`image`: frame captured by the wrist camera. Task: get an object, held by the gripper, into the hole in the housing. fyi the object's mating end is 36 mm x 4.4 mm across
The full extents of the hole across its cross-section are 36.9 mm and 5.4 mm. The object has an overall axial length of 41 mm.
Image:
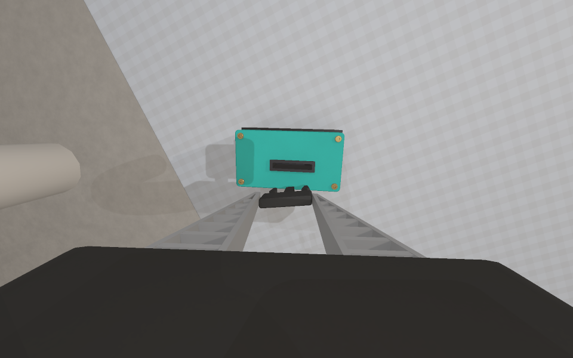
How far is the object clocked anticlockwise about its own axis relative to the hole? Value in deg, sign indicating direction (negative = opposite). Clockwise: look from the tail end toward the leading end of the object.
8

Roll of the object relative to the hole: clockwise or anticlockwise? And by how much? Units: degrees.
anticlockwise, 8°

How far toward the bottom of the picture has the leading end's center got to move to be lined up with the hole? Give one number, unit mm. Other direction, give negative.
-20.5

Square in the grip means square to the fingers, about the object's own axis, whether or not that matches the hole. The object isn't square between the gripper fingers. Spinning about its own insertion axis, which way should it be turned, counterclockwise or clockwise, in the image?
clockwise

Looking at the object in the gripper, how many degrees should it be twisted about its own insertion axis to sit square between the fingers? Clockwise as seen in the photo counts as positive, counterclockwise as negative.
8°

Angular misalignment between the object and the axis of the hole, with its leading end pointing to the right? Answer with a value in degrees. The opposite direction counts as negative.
2

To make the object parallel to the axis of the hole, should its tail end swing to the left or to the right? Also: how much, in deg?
right, 2°

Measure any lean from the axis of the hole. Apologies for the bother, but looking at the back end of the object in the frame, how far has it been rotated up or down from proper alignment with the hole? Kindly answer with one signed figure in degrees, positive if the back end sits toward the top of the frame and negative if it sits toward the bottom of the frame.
+2°

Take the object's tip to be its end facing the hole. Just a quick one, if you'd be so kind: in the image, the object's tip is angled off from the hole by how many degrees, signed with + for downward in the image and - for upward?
+2°
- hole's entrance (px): [292, 166]
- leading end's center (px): [290, 188]
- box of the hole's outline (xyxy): [272, 162, 312, 170]
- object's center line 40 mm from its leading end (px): [284, 201]
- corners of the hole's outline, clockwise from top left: [272, 162], [312, 164], [312, 170], [272, 168]
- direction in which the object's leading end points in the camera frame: [0.14, -0.18, 0.97]
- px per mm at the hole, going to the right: 1.1

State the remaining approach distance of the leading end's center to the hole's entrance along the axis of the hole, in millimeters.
Can't tell exactly from nearly end-on: probably 0 to 17 mm. A side view would help.
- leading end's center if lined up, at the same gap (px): [291, 167]
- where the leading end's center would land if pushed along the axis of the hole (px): [290, 187]
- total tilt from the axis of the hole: 3°
